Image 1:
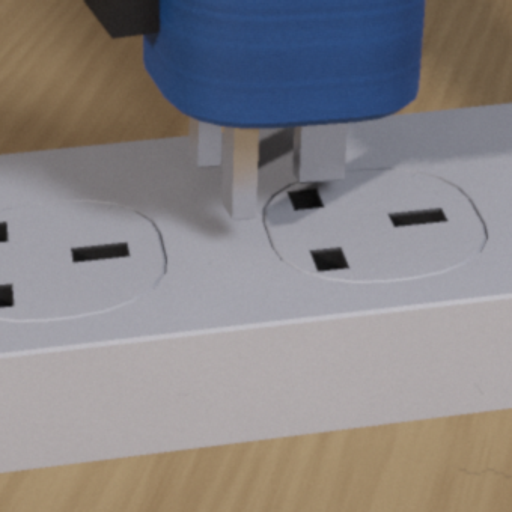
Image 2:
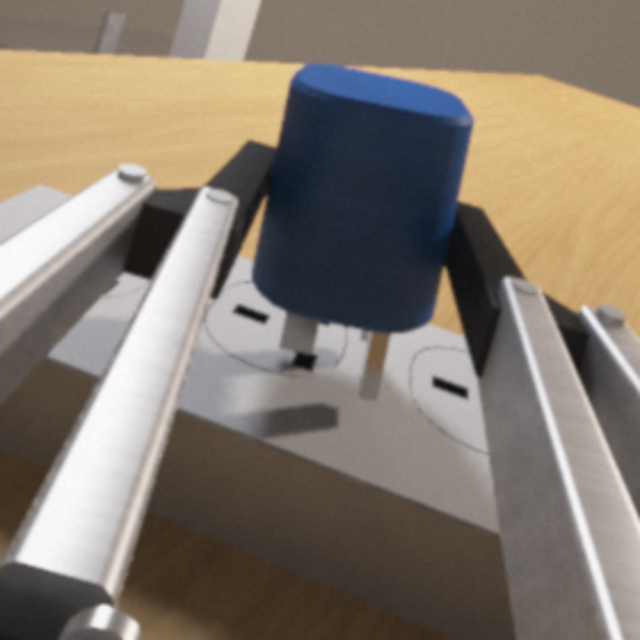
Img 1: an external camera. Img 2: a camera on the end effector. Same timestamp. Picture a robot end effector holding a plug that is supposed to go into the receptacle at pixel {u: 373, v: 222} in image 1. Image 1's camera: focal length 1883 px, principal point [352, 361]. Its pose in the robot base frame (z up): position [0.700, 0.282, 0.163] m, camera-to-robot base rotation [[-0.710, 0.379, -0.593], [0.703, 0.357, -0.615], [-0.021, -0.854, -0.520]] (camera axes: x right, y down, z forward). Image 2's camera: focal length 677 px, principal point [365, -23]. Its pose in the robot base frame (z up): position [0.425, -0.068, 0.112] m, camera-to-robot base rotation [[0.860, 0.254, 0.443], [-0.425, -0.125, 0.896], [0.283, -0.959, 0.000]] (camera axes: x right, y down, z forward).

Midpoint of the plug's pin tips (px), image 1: [275, 182]
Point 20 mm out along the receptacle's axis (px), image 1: [371, 110]
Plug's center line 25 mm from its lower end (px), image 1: [280, 40]
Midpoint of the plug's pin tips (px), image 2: [327, 354]
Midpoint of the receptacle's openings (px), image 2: [278, 324]
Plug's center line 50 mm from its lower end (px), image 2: [370, 146]
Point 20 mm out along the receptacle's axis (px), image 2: [300, 248]
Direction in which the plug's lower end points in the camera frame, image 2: [-0.20, 0.98, 0.02]
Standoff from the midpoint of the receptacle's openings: 3.5 mm
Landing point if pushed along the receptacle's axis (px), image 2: [323, 368]
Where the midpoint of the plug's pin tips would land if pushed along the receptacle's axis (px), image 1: [276, 200]
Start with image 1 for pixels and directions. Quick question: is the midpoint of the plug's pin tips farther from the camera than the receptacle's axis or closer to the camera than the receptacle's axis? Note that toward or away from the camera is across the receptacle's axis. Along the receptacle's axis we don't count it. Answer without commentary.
Farther
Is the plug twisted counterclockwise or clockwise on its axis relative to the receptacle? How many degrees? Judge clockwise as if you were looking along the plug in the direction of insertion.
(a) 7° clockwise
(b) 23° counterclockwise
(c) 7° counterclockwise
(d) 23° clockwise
c
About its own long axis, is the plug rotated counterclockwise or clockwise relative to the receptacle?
Counterclockwise
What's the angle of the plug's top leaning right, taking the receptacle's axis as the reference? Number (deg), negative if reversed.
4
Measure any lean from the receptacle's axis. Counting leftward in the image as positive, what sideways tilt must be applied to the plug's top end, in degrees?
4°
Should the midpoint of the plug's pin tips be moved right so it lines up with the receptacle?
Yes
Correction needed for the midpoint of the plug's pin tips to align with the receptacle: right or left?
Right
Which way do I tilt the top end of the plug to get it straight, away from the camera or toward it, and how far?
Toward the camera, 3 degrees
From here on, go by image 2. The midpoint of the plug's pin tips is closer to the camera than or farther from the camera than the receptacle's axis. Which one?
Closer
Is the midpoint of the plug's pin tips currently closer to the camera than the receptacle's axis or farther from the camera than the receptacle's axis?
Closer
